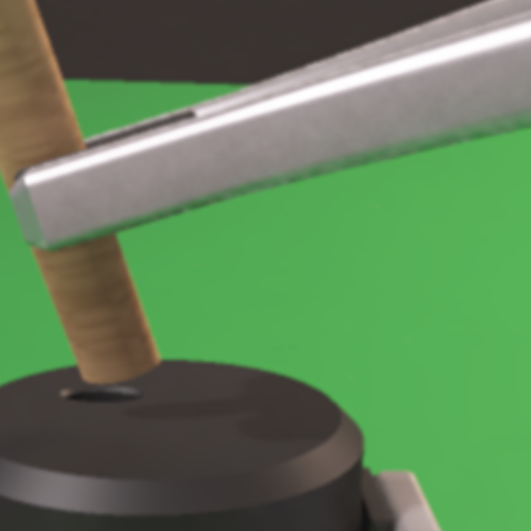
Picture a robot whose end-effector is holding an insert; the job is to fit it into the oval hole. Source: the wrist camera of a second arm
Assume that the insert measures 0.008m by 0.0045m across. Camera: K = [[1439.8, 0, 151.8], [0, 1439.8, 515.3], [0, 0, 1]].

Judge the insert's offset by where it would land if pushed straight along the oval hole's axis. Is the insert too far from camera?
No
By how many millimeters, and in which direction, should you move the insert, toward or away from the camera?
8.5 mm away from the camera
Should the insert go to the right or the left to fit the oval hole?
It should go to the left.
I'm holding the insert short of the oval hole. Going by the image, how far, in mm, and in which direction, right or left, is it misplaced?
2.0 mm, right
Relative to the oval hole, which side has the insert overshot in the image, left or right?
Right
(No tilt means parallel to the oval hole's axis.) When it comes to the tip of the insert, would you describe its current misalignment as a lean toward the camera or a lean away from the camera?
Away
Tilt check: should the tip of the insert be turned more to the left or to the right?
left
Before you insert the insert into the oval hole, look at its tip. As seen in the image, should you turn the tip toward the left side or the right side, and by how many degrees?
The left side, 16 degrees
